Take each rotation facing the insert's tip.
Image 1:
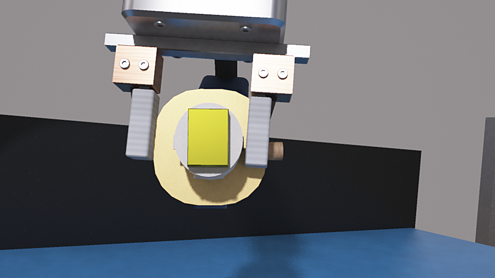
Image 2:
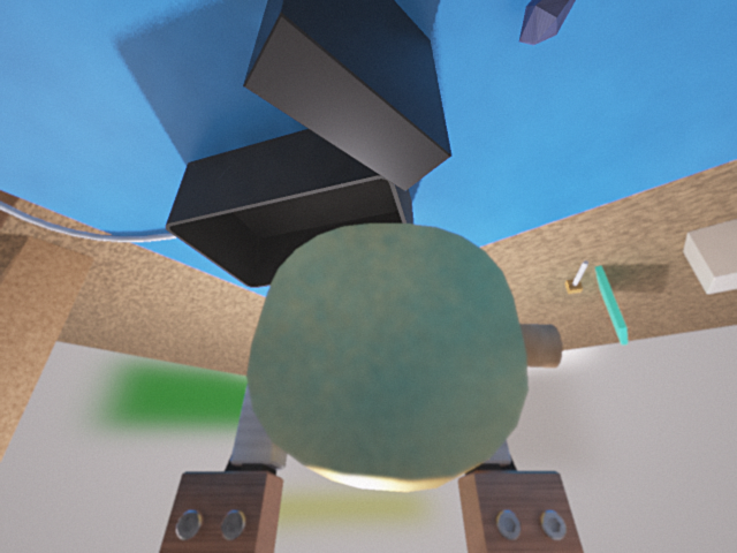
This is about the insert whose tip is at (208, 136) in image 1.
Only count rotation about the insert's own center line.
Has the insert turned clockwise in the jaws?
no

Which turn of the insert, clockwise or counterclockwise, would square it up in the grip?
clockwise
